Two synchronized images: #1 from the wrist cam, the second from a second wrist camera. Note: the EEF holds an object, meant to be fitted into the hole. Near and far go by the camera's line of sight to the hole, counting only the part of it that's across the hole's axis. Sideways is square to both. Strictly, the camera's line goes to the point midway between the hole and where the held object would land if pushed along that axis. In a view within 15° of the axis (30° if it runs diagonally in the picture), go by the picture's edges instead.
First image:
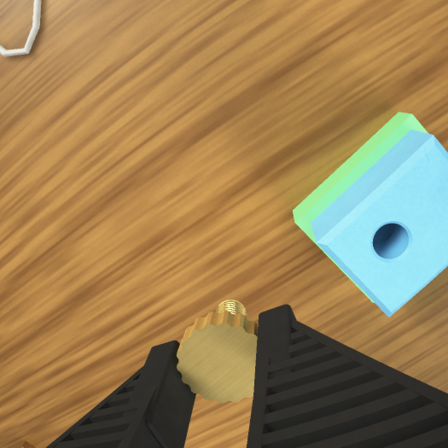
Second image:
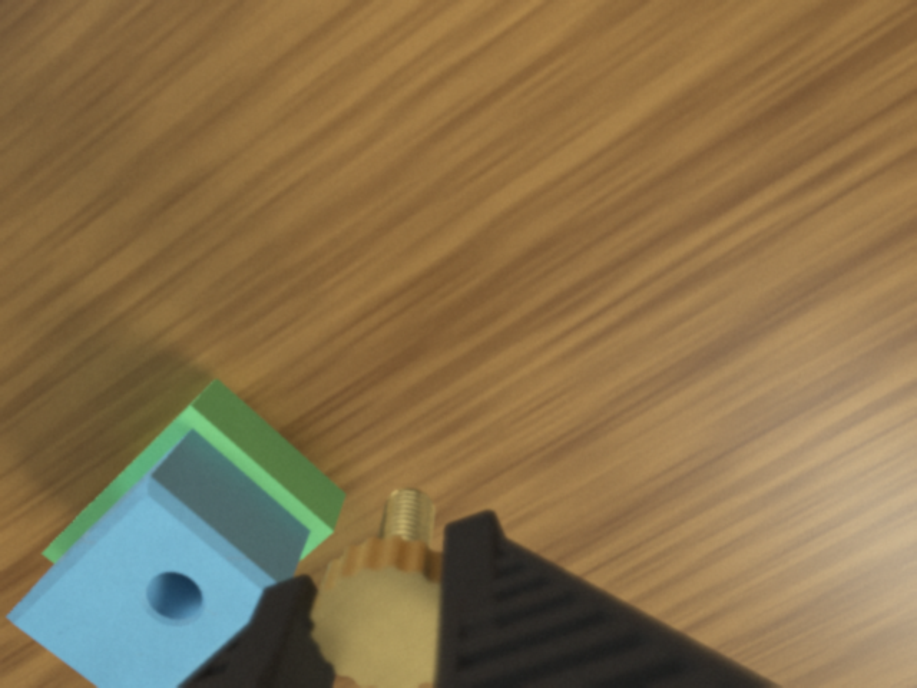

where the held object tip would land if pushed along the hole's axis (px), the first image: (231, 310)
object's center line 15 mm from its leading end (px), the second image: (399, 569)
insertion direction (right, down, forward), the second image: [0.02, -0.31, 0.95]
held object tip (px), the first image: (231, 313)
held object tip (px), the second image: (409, 507)
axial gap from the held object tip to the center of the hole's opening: 1.3 mm
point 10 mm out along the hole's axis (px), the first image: (402, 255)
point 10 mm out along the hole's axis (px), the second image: (146, 640)
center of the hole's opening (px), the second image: (172, 598)
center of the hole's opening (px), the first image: (391, 242)
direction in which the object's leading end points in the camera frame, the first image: [-0.01, -0.17, 0.98]
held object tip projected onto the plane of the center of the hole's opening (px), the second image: (410, 503)
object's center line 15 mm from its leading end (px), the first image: (227, 339)

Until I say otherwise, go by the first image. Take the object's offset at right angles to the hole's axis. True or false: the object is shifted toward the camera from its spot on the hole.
False

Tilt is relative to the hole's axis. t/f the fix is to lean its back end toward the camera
false

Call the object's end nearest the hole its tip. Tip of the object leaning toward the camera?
No
